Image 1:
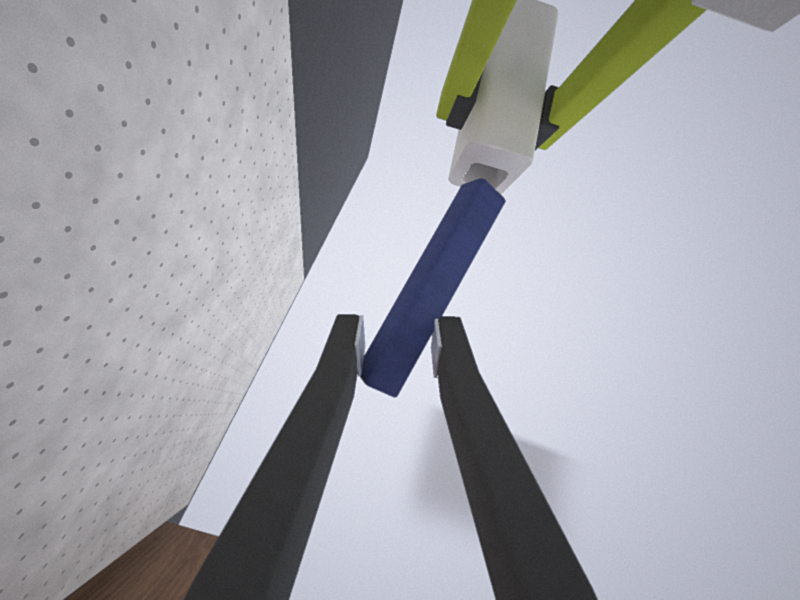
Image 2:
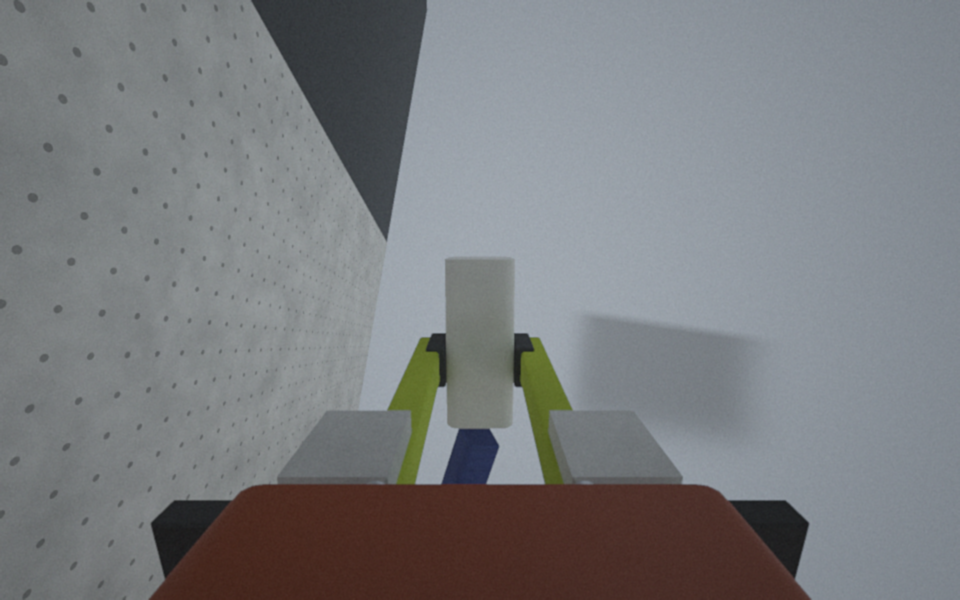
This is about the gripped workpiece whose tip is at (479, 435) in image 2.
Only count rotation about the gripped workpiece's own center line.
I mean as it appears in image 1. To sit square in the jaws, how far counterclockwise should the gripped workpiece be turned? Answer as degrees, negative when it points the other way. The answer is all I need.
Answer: 27

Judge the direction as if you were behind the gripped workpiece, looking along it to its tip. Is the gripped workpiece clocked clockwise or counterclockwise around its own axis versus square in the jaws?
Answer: clockwise

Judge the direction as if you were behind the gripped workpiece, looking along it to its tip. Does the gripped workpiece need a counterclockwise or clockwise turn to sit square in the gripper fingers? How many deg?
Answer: 27 degrees counterclockwise

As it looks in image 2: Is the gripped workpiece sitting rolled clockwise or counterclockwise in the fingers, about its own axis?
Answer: counterclockwise
